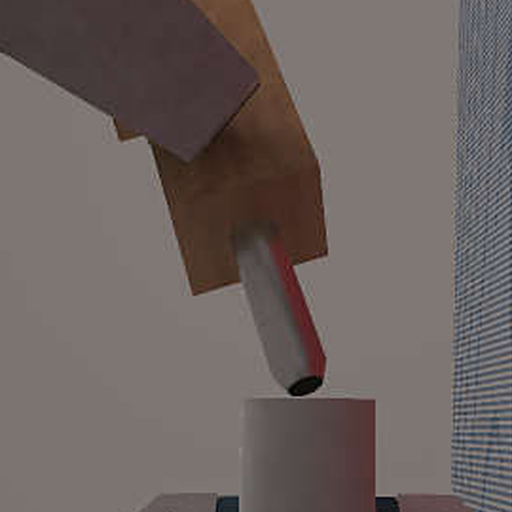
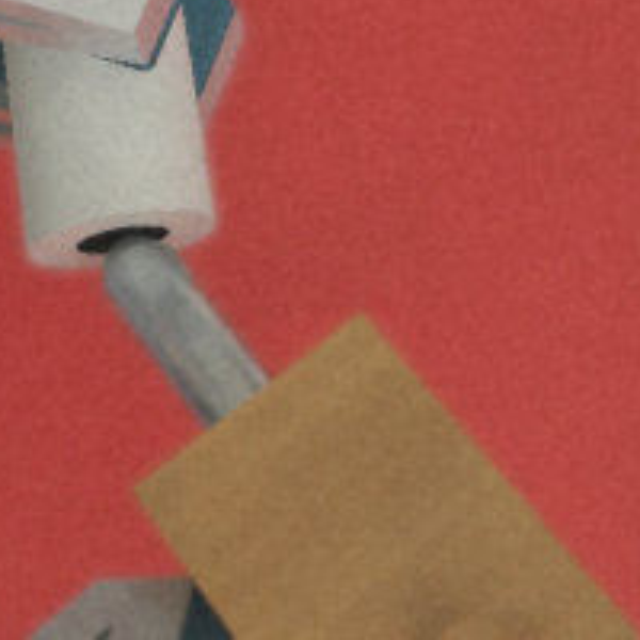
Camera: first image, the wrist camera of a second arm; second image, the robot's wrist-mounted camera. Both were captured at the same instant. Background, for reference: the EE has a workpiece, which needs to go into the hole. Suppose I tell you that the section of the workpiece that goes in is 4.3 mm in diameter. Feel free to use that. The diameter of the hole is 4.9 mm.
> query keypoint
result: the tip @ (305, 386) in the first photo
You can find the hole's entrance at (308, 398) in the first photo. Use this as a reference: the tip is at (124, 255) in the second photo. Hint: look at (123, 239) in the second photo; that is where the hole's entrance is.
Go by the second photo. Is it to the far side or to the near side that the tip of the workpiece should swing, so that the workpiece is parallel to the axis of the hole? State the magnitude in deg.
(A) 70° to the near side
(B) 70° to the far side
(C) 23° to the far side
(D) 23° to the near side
D

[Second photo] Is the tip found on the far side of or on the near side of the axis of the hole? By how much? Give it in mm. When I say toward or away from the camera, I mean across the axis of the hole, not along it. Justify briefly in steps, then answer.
The second photo: tip at (124, 255), hole at (123, 239)
The first photo: tip at (305, 386), hole at (308, 398)
Let g be the gap along the axis, d the offset away from the second photo's camera, and s the offset to the right in the second photo
s ≈ 0.0 mm
In the second photo it looks 0.8 mm out along the axis: 0.96 g + 0.27 d = 0.8
In the first photo it looks -0.2 mm across the axis (right is positive): 0.99 d + 0.13 s = -0.2
Solving: g = 0.9 mm, d = -0.2 mm
So: near side, 0.2 mm

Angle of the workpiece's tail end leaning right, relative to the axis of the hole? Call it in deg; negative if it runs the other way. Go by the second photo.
24

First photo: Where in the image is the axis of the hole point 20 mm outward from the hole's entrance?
(310, 135)

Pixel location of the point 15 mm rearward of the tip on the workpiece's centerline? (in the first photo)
(252, 230)

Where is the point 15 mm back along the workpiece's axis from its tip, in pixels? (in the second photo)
(282, 460)

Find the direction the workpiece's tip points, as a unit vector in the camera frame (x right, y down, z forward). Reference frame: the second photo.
[-0.62, -0.53, 0.58]

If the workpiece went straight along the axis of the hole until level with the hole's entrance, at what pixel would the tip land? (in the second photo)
(122, 238)

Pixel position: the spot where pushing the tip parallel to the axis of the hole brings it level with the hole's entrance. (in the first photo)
(305, 398)
